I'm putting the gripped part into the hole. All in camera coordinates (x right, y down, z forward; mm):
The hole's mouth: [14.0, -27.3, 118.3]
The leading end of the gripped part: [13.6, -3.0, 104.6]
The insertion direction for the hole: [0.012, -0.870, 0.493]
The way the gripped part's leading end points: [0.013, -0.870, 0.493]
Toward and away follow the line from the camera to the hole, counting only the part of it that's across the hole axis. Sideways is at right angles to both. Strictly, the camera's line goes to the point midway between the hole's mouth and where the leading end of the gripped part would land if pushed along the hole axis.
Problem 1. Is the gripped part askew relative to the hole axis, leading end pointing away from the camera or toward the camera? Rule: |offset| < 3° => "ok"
ok
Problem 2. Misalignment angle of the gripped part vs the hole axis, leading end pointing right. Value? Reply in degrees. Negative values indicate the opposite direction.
0
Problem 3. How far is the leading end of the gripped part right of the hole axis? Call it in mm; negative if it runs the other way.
0.0
